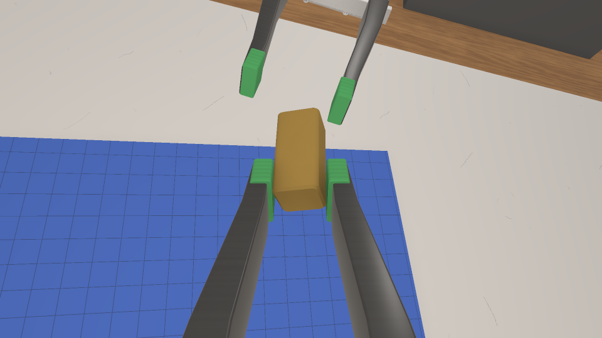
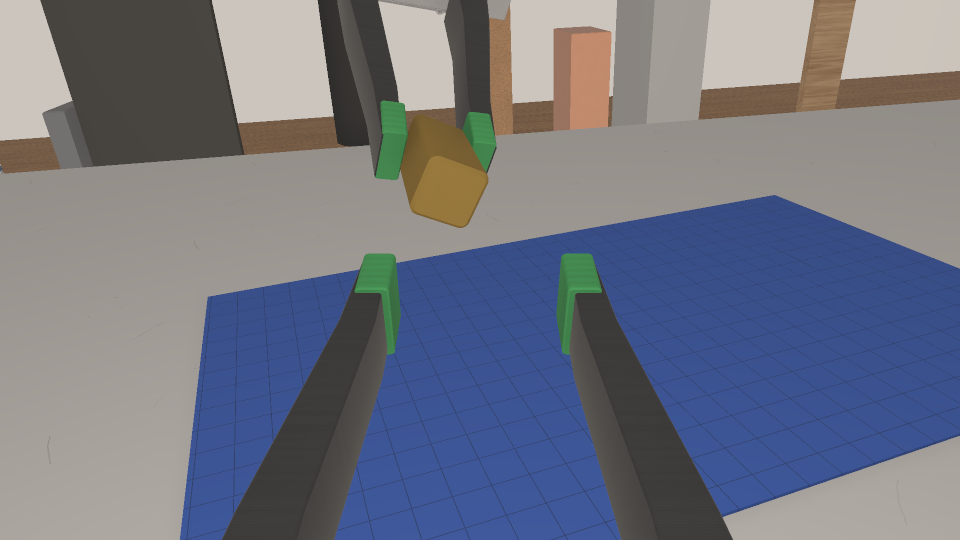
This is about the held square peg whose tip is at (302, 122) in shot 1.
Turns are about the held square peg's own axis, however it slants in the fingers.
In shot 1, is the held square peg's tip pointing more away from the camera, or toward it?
Away

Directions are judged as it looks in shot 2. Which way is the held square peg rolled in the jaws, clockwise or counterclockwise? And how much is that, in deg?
Clockwise, 14 degrees

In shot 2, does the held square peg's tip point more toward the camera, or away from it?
Toward

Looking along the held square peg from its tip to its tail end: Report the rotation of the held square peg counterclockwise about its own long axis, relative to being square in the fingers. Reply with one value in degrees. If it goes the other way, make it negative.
-14

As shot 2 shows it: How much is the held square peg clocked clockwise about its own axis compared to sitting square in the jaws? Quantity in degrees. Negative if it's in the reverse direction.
14

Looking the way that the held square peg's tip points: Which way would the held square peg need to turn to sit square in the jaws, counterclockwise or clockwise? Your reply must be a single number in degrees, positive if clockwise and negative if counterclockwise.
14
